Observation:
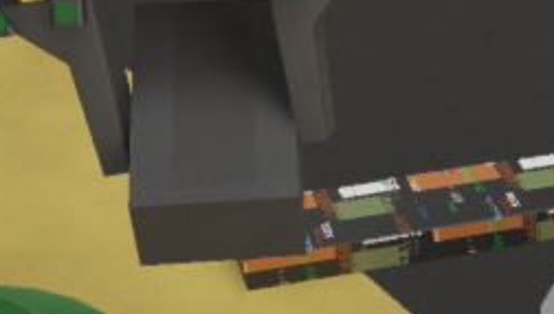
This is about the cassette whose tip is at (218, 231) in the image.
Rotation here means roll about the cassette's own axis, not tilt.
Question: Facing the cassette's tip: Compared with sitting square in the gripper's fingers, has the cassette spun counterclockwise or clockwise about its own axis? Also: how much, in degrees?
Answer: clockwise, 8.2°
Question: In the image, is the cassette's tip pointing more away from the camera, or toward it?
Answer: toward
